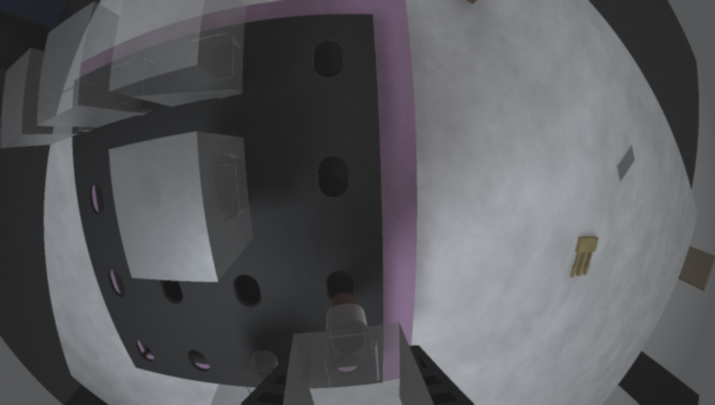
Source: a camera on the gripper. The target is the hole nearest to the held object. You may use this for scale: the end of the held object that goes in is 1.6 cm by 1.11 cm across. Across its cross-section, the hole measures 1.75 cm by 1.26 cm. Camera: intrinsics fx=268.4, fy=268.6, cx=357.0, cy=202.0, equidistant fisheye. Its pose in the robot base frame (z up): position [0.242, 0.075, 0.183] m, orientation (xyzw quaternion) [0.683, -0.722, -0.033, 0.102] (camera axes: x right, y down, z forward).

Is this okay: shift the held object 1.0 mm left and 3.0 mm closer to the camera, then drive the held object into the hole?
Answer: Not yet. Roll the held object 2 deg clockwise, as seen from its tail end. Then make that move, and guide it straight in.
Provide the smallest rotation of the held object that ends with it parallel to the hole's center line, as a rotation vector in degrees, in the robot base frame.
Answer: [0, 0, 0]
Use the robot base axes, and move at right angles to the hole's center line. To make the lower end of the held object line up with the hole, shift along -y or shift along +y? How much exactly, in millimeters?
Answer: 1.0 mm +y
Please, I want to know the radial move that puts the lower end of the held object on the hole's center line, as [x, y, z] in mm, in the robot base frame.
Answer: [3.0, 1.0, 0.0]
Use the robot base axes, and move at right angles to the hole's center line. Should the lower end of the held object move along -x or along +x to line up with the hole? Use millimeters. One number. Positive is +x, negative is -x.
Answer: +3.0
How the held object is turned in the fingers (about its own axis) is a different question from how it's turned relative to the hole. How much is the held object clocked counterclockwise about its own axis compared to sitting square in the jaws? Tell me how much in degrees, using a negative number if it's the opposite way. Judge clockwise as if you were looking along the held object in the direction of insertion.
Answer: +5
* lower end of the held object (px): [344, 307]
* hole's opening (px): [340, 288]
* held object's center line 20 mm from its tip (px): [348, 336]
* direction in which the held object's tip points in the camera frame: [-0.10, -0.19, 0.98]
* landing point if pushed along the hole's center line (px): [343, 293]
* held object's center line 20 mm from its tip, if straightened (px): [348, 336]
